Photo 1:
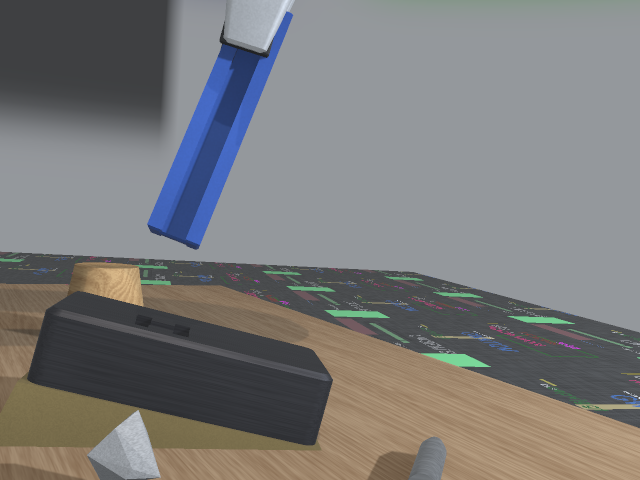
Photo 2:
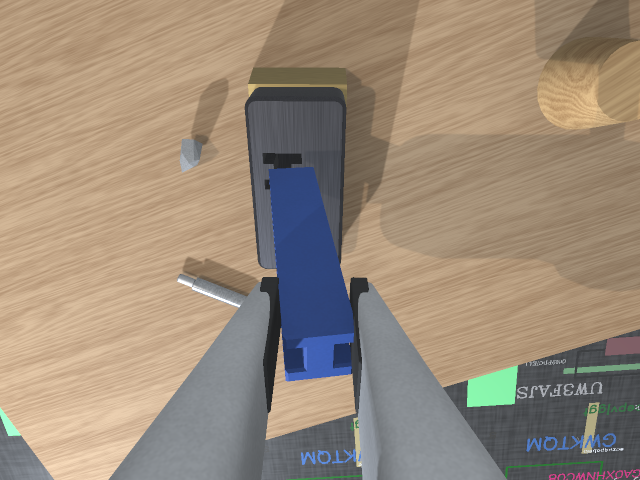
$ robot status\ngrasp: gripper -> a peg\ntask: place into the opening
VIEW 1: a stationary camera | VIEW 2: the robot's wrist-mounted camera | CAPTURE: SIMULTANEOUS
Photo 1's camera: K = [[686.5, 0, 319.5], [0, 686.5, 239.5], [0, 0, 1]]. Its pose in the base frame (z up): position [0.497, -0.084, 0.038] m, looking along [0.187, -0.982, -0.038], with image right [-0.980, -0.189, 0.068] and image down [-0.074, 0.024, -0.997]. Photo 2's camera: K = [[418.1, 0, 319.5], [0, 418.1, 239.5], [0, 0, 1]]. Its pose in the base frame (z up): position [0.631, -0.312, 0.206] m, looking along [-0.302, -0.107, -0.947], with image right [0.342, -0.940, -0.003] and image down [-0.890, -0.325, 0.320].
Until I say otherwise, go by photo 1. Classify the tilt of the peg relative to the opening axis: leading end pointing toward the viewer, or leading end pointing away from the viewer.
Toward
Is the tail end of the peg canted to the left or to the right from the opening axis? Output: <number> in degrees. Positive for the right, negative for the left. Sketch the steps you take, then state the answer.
Leading end at (173, 239)
50 mm back along its center line: (225, 112)
If it were straight, that would be at (210, 102)
The difference has a component of 16.7 px to the right
At about 2.84 px/mm, that's 16.7 / 2.84 = 5.9 mm
Its tail end leans asin(5.9 / 50) = 7° that way, so its leading end points to the left
Answer: 7
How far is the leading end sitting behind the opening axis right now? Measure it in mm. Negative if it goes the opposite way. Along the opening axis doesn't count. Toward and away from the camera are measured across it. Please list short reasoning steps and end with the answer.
Photo 1: leading end at (173, 239), opening at (162, 325)
Photo 2: leading end at (291, 186), opening at (282, 171)
Let g be the gap along the axis, d the offset away from photo 1's camera, and s the offset to the right in photo 1
s ≈ -4.3 mm
In photo 1 it looks 30.1 mm out along the axis: 0.98 g + 0.18 d = 30.1
In photo 2 it looks 5.1 mm across the axis (right is positive): 0.96 d + 0.27 s = 5.1
Solving: g = 29.5 mm, d = 6.5 mm
Answer: 6.5
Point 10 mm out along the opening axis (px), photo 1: (169, 297)
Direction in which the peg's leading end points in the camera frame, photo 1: [-0.35, 0.92, -0.15]
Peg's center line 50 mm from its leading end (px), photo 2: (303, 259)
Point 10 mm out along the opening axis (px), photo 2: (281, 179)
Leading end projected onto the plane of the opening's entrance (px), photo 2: (295, 163)
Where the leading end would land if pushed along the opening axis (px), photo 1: (150, 319)
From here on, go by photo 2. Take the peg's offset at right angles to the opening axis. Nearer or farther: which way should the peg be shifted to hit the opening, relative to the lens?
Farther
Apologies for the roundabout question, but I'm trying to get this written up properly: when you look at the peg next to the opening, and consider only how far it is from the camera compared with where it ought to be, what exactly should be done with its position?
Move it farther from the camera
